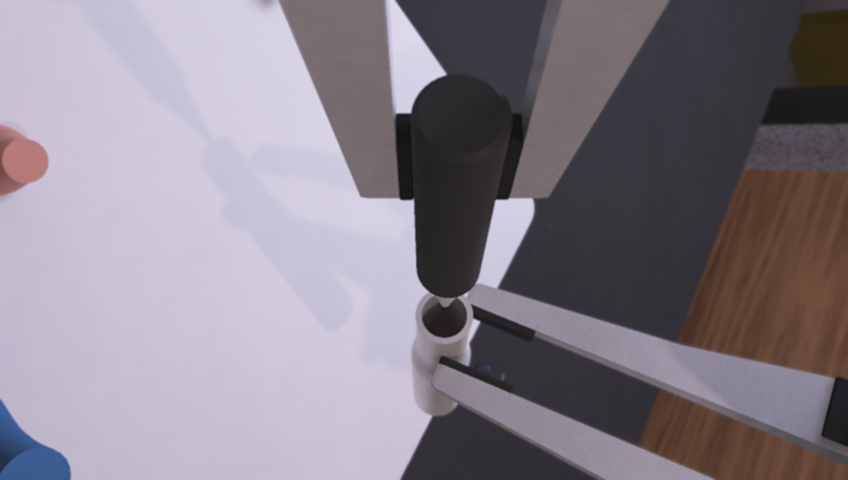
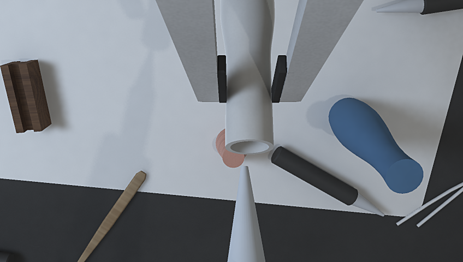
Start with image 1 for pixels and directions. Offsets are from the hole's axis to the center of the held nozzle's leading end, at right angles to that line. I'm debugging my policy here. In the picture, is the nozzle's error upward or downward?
Upward

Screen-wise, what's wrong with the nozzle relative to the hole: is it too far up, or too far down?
It's too far up on the screen.
